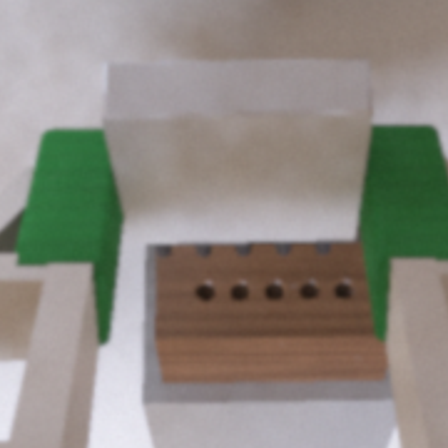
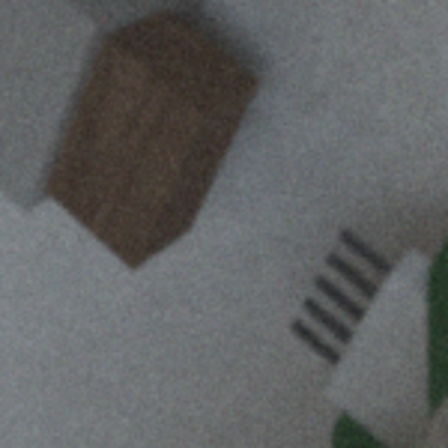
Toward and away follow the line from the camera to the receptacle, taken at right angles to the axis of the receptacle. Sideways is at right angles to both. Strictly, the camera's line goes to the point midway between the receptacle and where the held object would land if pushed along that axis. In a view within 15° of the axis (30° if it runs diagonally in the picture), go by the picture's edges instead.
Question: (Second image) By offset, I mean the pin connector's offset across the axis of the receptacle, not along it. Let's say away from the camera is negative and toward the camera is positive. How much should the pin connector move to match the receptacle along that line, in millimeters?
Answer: -4.5 mm
